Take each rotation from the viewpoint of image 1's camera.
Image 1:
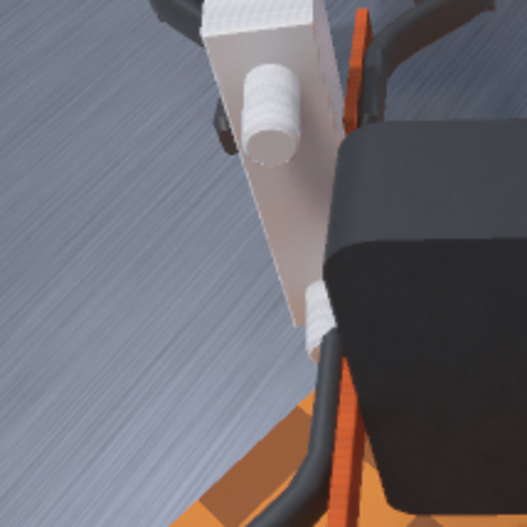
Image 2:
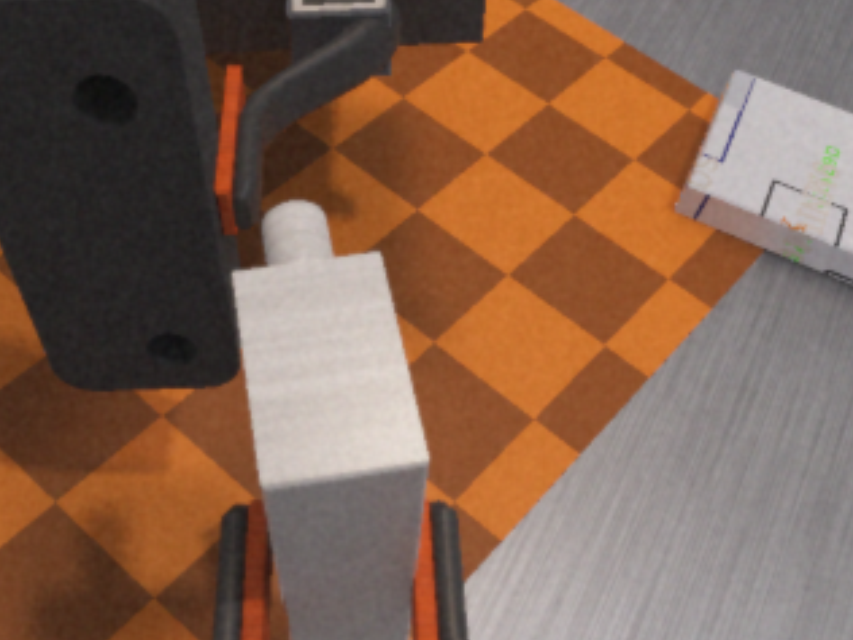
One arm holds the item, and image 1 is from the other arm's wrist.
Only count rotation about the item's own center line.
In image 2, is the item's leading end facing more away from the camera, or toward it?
Away
